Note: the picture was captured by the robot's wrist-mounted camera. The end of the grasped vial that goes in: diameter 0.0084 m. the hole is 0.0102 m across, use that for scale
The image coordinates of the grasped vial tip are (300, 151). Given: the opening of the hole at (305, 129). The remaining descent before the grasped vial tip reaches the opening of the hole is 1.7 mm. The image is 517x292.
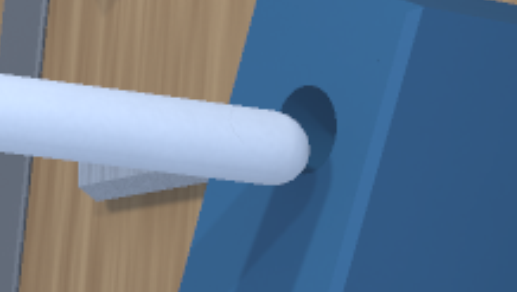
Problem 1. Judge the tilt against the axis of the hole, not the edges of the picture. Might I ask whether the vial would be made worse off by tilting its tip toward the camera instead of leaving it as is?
Yes
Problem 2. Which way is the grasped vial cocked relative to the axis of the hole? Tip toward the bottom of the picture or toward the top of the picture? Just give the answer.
Up
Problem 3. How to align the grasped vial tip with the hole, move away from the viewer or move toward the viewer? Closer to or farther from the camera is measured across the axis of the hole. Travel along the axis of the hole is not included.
Away
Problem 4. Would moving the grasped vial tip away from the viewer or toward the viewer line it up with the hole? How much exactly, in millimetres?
Away, 1.9 mm
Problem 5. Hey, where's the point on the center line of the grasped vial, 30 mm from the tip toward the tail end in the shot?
(59, 120)
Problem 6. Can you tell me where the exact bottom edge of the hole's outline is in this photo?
(300, 173)
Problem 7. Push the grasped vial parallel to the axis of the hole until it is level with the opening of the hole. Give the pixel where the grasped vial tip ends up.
(314, 153)
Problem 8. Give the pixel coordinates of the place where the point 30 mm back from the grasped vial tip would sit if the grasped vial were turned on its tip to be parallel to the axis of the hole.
(64, 113)
